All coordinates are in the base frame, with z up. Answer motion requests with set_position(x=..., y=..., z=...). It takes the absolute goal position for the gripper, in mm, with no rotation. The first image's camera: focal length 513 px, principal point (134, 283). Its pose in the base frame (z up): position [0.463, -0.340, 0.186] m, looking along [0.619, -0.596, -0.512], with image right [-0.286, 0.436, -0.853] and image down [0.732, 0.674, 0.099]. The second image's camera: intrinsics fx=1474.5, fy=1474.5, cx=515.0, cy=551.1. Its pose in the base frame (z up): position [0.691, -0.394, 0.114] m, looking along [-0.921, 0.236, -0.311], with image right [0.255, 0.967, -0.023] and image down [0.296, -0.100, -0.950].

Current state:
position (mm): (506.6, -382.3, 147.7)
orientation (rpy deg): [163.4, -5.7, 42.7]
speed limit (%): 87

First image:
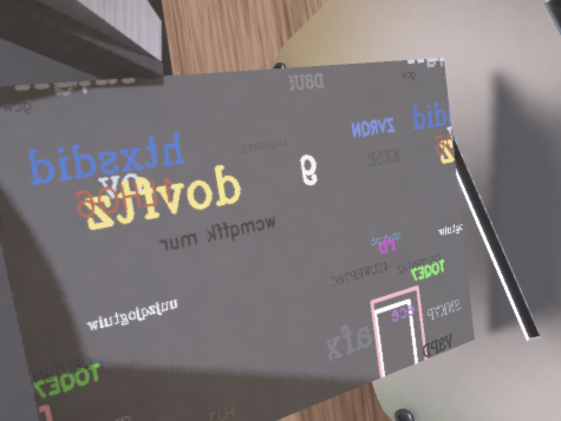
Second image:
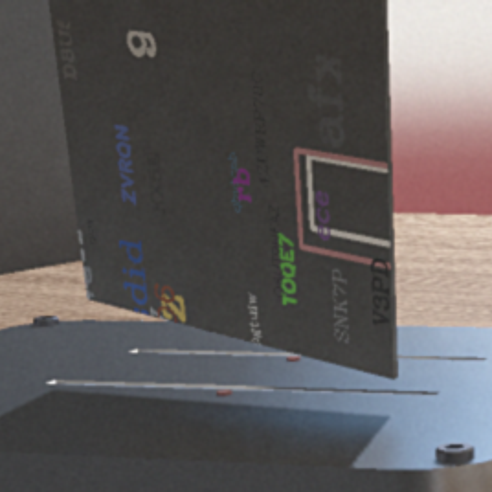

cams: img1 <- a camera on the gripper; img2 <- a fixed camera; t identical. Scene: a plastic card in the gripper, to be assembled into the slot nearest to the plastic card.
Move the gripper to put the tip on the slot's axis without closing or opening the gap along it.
set_position(x=506.8, y=-382.2, z=147.7)
